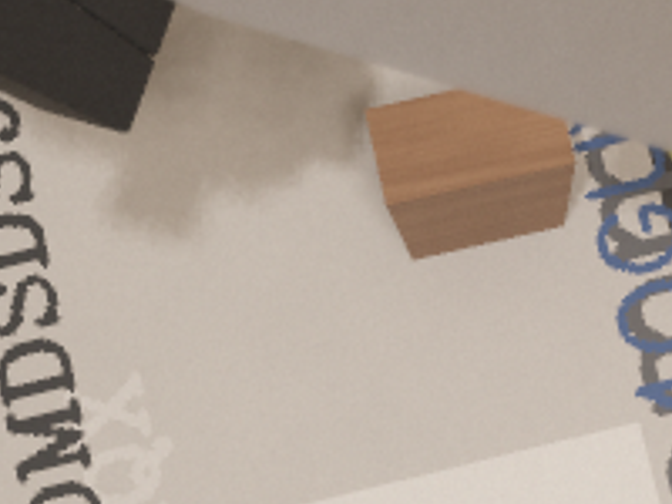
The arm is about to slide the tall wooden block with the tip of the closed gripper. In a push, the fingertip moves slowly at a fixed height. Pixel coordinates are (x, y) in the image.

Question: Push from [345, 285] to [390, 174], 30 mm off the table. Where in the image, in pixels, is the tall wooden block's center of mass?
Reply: [475, 174]

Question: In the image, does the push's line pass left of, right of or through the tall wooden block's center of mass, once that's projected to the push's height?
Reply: Left of it

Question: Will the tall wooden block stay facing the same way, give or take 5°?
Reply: No.
